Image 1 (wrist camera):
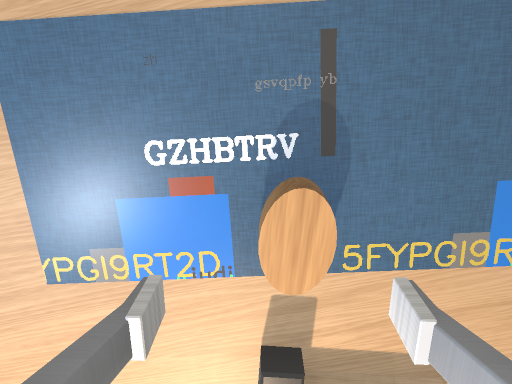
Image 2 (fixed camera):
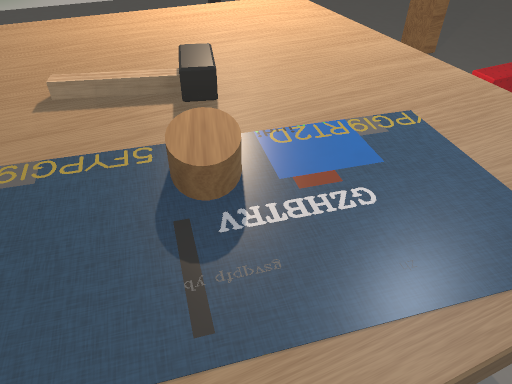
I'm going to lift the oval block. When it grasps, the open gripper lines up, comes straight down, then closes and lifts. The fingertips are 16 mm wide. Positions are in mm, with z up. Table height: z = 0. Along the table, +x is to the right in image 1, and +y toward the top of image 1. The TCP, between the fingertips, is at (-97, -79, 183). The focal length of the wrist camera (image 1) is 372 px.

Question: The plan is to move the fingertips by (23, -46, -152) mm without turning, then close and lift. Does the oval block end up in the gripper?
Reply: Yes

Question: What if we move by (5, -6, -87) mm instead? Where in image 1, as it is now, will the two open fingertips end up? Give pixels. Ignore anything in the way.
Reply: (205, 228) and (353, 229)

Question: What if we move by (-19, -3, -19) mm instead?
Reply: (135, 277) and (337, 279)

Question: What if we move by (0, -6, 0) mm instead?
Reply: (165, 305) and (389, 308)

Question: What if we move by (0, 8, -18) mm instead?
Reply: (172, 258) and (379, 260)
